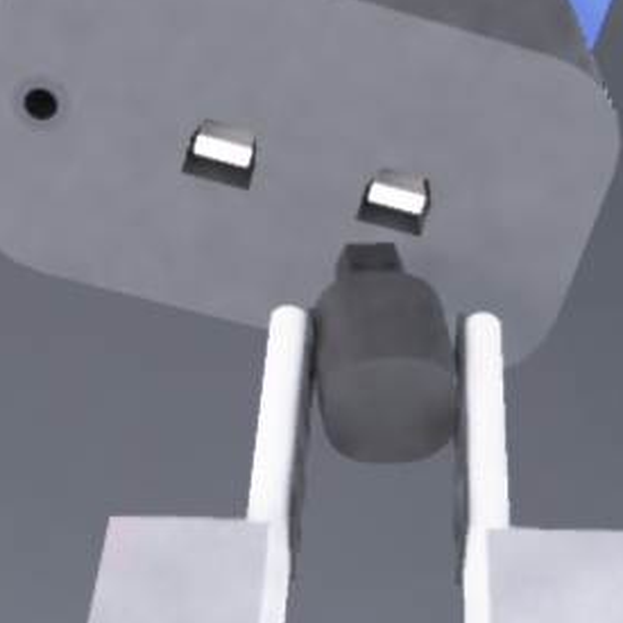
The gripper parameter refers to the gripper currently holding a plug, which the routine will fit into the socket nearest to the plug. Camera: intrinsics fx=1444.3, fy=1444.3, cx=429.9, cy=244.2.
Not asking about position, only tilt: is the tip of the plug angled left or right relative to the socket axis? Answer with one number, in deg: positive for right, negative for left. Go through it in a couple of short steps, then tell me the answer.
Tip at [369, 269]
20 mm back along its center line: [383, 360]
If it were straight, that would be at [367, 356]
The difference has a component of 16.2 px right
At about 9.55 px/mm, that's 16.2 / 9.55 = 1.7 mm
Its back end leans asin(1.7 / 20) = 5° that way, so its tip points left
Answer: -5
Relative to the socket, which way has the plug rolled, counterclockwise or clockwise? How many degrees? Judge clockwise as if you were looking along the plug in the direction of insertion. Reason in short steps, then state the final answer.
Across its tip, its midline runs from [335, 270] to [403, 269]
Matched to the socket, that would run from [336, 262] to [401, 276]
So it's rolled about 15° counterclockwise
Answer: Counterclockwise, 15°
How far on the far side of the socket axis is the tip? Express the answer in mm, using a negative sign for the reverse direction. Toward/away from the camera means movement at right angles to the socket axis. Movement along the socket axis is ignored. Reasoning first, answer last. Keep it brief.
Tip at [369, 269], socket at [396, 201]
Gap along the axis ≈ 8.0 mm
Pushed straight in, it lands at [369, 239]
Its miss has a component of 38.6 px away from the camera
Scale that way ≈ 7.46 px/mm
Offset = 38.6 / 7.46 = 5.2 mm
Answer: +5.2
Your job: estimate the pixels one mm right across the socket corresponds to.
8.3
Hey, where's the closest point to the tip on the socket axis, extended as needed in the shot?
[397, 229]
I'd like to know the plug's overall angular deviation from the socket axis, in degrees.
5°
